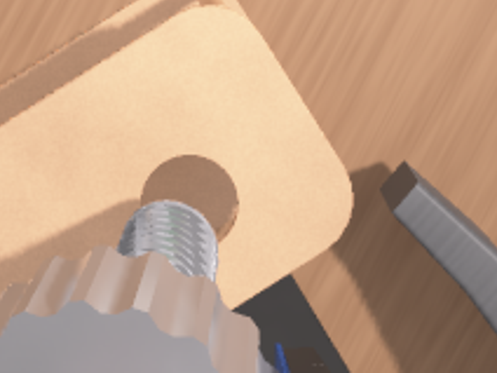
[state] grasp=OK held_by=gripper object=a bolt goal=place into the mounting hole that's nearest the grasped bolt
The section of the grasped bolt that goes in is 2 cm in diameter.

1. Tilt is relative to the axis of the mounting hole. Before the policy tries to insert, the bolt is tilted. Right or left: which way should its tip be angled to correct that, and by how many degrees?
Left, 11 degrees
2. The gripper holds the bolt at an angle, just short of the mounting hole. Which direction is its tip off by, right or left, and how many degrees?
Right, 11 degrees
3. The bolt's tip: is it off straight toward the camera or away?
Away, by 2°.
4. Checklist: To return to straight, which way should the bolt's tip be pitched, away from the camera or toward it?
The tip should be pitched 2° toward the camera.
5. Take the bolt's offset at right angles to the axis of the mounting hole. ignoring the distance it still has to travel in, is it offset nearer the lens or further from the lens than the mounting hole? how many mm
further from the lens, 3 mm
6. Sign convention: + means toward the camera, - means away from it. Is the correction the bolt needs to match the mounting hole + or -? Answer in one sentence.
The correction is +.
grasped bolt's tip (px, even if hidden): (170, 246)
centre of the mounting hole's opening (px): (189, 203)
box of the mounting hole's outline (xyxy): [140, 154, 238, 252]
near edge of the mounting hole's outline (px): (180, 155)
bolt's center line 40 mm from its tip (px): (138, 356)
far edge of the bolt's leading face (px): (178, 291)
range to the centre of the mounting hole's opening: 22.1 cm
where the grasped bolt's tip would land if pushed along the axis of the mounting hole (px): (167, 224)
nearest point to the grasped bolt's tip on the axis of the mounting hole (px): (193, 224)
